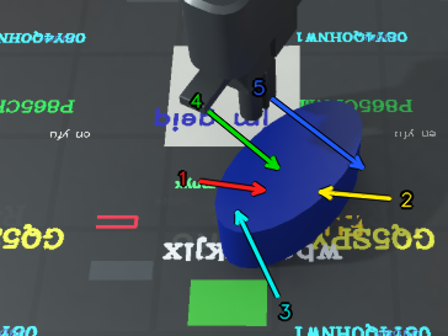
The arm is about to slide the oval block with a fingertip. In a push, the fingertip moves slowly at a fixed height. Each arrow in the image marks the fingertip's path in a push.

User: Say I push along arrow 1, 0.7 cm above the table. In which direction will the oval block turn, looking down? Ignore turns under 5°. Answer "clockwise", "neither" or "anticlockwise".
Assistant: neither
